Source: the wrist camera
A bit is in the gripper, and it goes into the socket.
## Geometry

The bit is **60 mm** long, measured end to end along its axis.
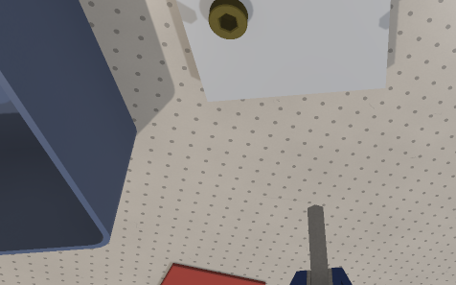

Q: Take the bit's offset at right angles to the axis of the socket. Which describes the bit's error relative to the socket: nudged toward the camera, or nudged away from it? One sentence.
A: It's nudged away from the camera.

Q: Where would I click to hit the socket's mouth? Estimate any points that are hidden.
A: [228, 23]

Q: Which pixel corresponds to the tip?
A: [315, 209]

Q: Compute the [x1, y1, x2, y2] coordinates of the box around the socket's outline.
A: [218, 14, 237, 31]

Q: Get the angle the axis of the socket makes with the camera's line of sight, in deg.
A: 31.5

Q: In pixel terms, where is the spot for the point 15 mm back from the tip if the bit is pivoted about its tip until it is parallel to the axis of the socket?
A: [317, 246]

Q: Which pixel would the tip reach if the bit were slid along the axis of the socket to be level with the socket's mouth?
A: [307, 92]
